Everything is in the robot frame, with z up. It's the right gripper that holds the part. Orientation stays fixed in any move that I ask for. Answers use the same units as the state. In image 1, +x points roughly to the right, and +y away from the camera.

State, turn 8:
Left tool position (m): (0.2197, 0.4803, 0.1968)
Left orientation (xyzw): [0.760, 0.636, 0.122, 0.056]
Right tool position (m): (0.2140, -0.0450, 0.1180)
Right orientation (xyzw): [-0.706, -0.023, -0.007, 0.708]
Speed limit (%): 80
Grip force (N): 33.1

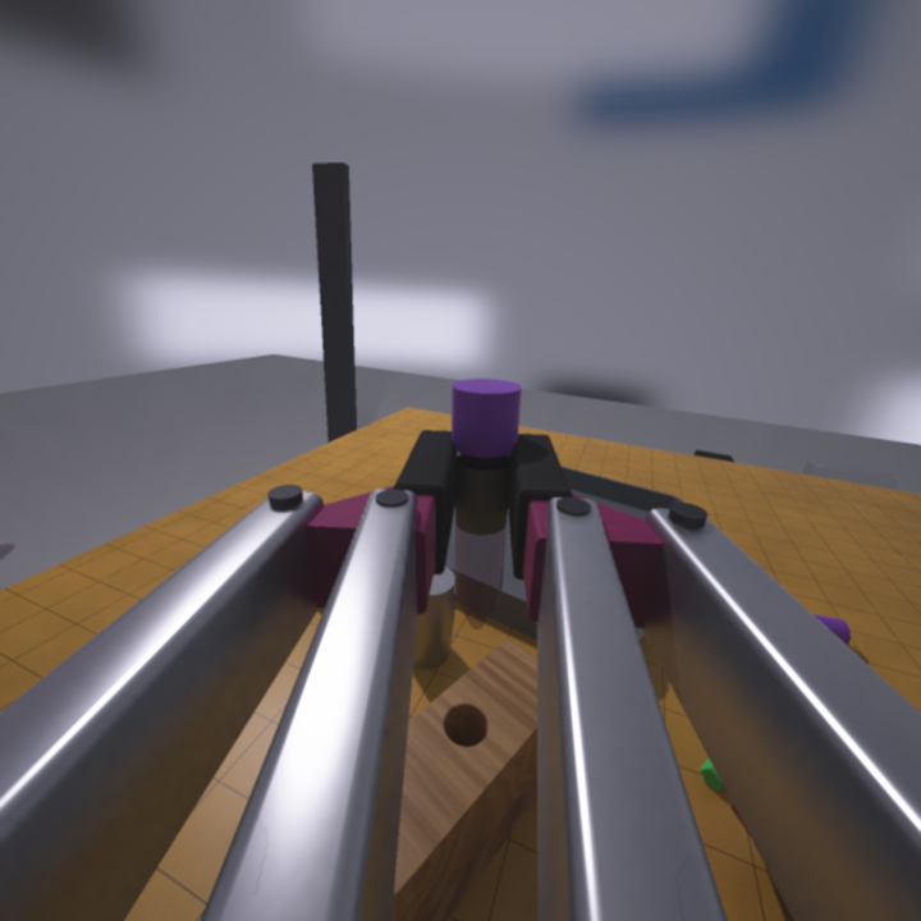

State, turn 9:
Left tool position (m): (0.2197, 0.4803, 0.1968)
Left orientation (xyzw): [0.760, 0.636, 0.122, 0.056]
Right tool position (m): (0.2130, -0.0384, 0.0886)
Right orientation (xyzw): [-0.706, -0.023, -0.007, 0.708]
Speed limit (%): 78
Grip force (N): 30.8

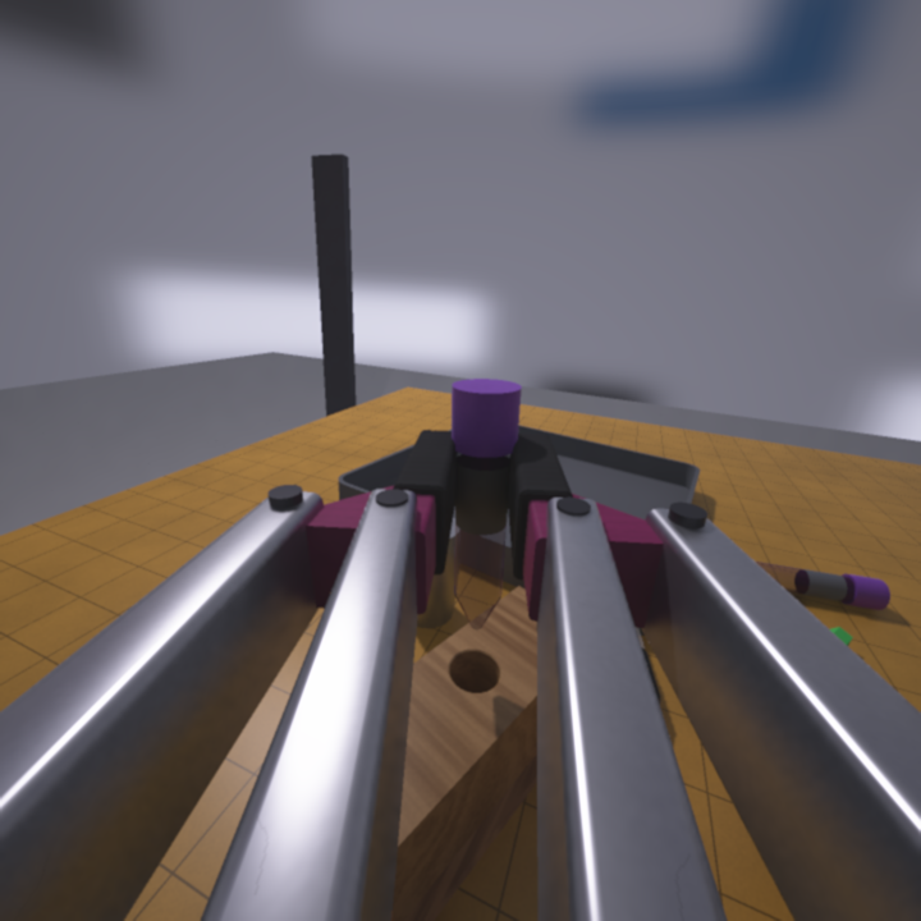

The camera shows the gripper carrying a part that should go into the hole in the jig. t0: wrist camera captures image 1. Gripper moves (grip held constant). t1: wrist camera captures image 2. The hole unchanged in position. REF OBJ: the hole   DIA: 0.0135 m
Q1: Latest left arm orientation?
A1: [0.760, 0.636, 0.122, 0.056]
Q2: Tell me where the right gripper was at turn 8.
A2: (0.2140, -0.0450, 0.1180)
